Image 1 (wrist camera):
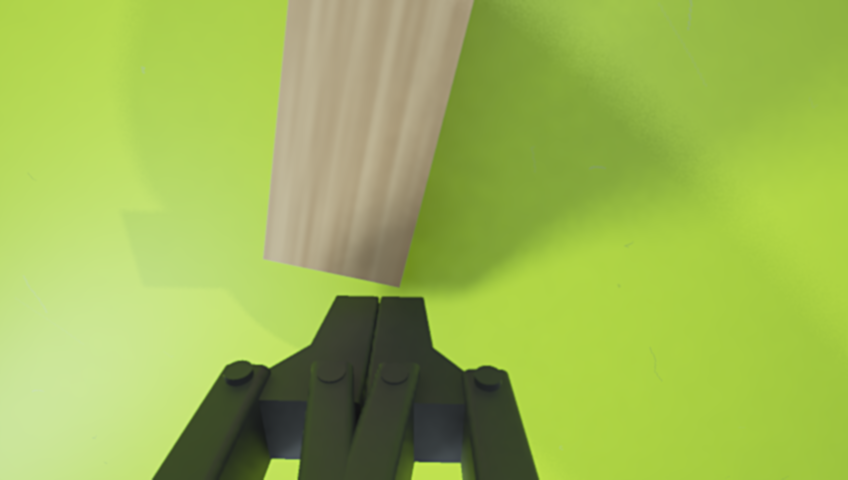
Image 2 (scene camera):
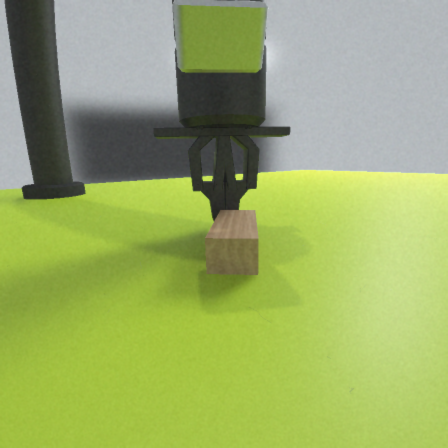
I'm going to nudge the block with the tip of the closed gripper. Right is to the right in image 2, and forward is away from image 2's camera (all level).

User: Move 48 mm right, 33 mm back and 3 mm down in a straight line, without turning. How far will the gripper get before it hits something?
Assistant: About 12 mm
